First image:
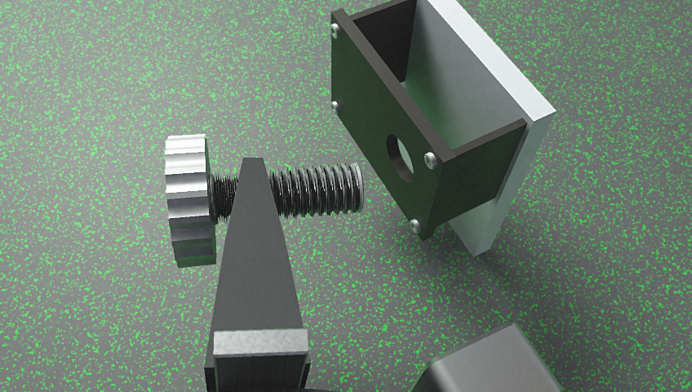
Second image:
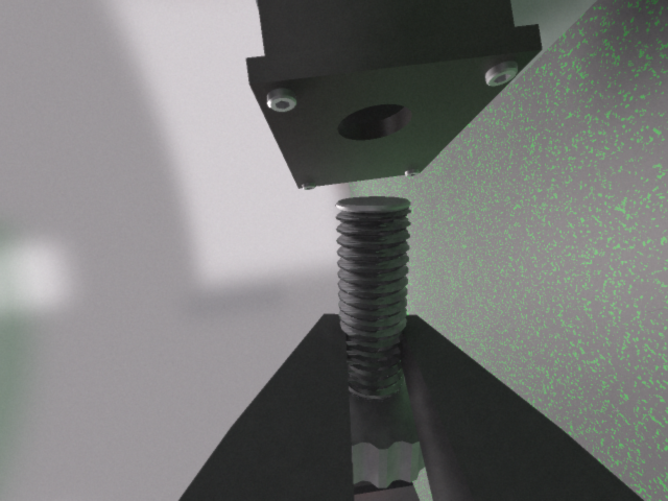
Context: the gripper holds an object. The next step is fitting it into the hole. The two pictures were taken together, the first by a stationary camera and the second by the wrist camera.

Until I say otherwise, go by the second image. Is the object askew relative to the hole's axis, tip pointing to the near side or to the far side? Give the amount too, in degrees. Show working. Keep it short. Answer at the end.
If it were straight, the object would be seen about 80° from end-on
It's seen about 97° from end-on
Its back end leans 97 - 80 = 17° to the far side, so its tip points to the near side
Final answer: near side, 17°
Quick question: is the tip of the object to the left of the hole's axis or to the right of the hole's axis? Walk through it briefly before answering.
Tip at (372, 200), hole at (374, 124)
Gap along the axis ≈ 22.8 mm
Pushed straight in, it lands at (360, 114)
Its miss has a component of 12.0 px left
Scale that way ≈ 3.72 px/mm
Offset = 12.0 / 3.72 = 3.2 mm
Final answer: left
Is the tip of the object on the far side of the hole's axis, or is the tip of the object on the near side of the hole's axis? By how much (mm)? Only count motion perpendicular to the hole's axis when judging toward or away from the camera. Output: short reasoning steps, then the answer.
The second image: tip at (372, 200), hole at (374, 124)
The first image: tip at (358, 187), hole at (399, 158)
Let g be the gap along the axis, d the offset away from the second image's camera, and s the offset to the right in the second image
s ≈ -3.2 mm
In the second image it looks 17.8 mm out along the axis: 0.92 g + 0.4 d + 0.01 s = 17.8
In the first image it looks 3.8 mm across the axis (down is positive): -0.77 d + 0.64 s = 3.8
Solving: g = 22.7 mm, d = -7.6 mm
Final answer: near side, 7.6 mm
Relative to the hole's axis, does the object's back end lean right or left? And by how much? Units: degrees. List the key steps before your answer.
Tip at (372, 200)
50 mm back along its center line: (371, 362)
If it were straight, that would be at (399, 393)
The difference has a component of 26.6 px left
At about 3.55 px/mm, that's 26.6 / 3.55 = 7.5 mm
Its back end leans asin(7.5 / 50) = 9° that way, so its tip points right
Final answer: left, 9°
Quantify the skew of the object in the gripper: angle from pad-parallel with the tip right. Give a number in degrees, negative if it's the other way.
-3
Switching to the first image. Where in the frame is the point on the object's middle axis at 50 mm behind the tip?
(226, 198)
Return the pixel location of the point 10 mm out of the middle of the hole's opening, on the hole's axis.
(378, 168)
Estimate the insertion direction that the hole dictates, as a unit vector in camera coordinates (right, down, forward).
[0.88, -0.40, 0.26]
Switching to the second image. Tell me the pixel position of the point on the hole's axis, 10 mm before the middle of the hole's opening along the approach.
(379, 158)
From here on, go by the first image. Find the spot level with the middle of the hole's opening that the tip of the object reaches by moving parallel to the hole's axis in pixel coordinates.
(409, 164)
